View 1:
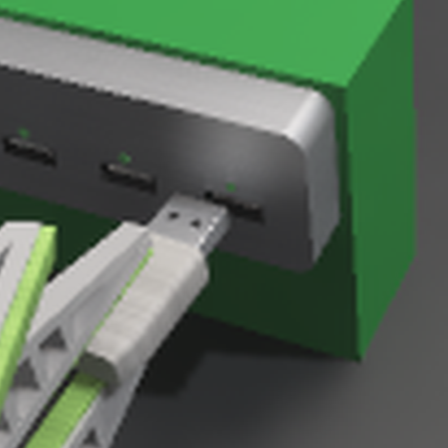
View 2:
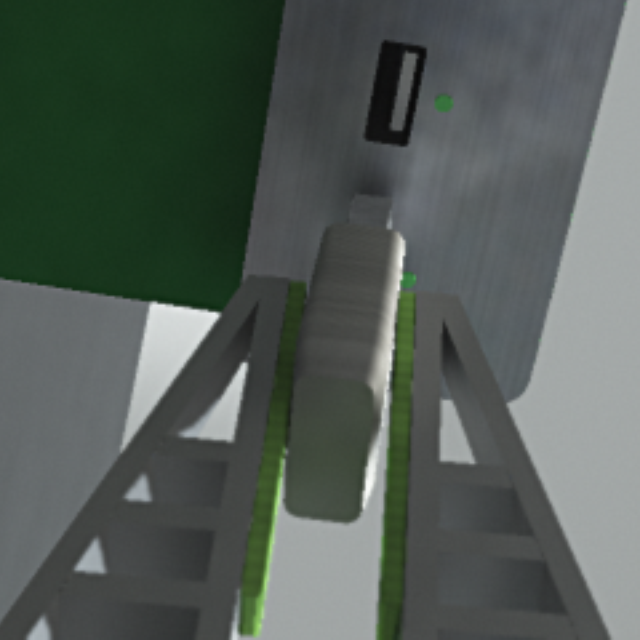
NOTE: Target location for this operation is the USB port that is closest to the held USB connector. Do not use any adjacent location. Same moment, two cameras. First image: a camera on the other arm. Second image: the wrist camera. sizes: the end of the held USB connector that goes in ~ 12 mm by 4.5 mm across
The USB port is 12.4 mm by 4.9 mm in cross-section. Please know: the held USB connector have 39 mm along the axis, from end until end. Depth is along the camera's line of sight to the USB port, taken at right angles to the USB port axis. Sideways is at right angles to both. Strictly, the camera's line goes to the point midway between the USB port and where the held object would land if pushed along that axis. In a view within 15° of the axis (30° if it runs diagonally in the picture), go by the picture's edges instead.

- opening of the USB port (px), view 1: (234, 207)
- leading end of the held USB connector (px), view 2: (368, 243)
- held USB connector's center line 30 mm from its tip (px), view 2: (338, 395)
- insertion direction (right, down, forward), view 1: [0.39, -0.56, 0.73]
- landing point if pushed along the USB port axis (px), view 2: (369, 232)

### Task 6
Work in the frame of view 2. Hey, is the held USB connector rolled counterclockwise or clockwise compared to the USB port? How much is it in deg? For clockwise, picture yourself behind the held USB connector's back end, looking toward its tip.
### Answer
counterclockwise, 4 degrees
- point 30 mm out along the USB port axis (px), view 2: (343, 450)

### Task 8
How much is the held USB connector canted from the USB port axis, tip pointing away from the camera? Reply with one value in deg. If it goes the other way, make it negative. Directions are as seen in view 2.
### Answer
5

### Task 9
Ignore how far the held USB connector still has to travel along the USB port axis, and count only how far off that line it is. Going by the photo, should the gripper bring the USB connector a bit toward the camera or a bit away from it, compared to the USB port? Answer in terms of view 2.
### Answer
A bit away from the camera, 5.4 mm.
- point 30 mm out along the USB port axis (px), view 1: (157, 321)
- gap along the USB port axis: 2.3 mm
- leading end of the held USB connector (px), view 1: (203, 207)
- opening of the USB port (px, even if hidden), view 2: (360, 271)

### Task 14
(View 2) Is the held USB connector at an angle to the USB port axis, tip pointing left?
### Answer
no

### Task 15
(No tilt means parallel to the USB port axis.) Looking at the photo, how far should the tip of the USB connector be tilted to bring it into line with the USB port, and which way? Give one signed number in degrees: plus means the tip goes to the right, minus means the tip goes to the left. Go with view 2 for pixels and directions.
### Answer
-3°
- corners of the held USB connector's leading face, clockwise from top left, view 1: (175, 191), (227, 207), (232, 224), (180, 208)

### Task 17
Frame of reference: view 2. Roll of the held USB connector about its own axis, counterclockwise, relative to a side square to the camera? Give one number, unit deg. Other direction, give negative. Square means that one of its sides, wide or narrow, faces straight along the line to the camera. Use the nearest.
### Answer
4
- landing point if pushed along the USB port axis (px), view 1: (209, 200)
